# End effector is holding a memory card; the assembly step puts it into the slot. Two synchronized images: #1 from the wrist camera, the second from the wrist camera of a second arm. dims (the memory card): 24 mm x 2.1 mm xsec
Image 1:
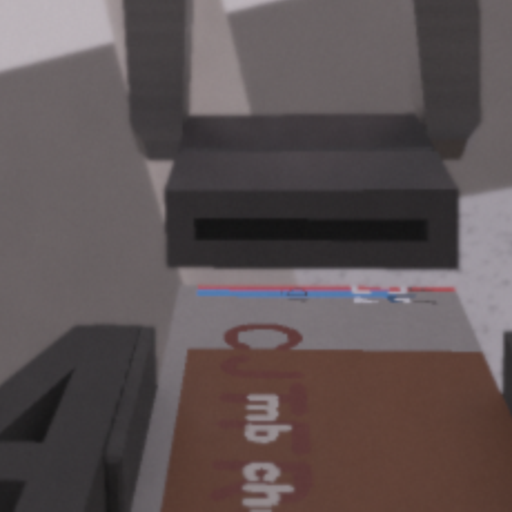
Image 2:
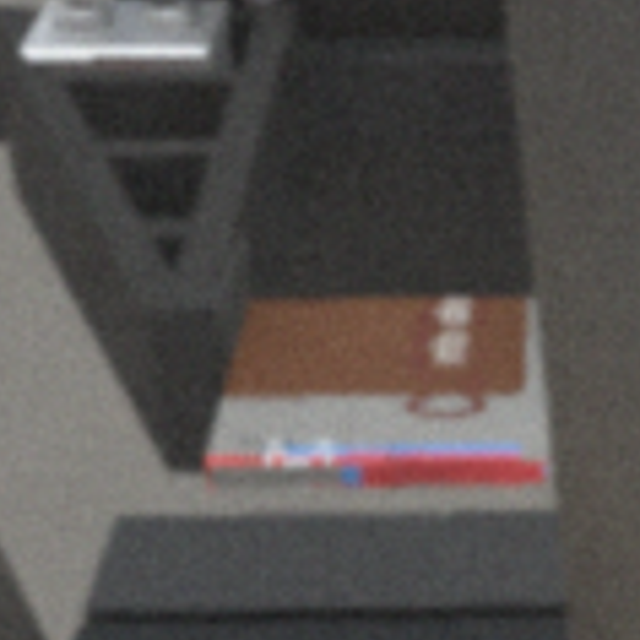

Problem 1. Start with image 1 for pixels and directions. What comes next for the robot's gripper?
It's lined up and straight, so guide it straight in.
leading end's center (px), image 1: (315,296)
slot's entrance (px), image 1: (310,229)
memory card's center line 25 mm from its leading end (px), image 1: (333,468)
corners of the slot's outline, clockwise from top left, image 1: (193,218), (428,218), (428,241), (194,240)
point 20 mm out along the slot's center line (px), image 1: (318,316)
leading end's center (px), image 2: (376,474)
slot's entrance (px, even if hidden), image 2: (357,574)
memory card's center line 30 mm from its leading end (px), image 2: (400,320)
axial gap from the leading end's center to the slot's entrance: 16.1 mm
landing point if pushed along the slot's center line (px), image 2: (359,574)
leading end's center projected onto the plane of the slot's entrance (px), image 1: (308,229)
